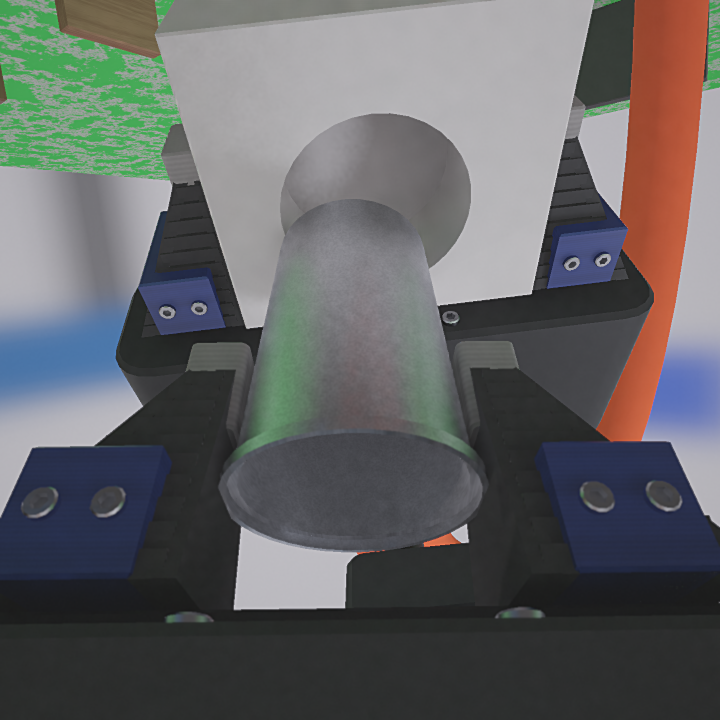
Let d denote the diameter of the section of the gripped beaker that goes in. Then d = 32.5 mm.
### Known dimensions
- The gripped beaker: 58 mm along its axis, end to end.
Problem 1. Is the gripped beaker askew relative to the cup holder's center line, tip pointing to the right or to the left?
right
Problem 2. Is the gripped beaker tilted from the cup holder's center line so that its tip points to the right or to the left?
right
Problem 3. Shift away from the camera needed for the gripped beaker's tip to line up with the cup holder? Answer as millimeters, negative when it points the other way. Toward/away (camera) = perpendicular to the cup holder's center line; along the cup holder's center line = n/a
-10
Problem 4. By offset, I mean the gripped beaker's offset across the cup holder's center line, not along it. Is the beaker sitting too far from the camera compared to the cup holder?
Yes
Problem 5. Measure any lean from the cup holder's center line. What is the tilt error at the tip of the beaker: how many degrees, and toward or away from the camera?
2° toward the camera
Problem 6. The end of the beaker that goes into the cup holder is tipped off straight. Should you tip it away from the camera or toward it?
away
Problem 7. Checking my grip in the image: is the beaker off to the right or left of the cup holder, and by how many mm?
Left, 7 mm
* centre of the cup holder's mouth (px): (376, 211)
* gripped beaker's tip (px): (352, 262)
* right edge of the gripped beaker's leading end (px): (424, 252)
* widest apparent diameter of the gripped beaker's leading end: 144 px
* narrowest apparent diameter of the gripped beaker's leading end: 115 px
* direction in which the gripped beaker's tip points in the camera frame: [-0.01, -0.76, 0.65]
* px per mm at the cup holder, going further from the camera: 4.2
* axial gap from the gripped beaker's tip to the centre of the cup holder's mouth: 2 mm
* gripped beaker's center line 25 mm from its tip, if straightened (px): (364, 338)
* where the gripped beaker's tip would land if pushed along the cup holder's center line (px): (351, 258)
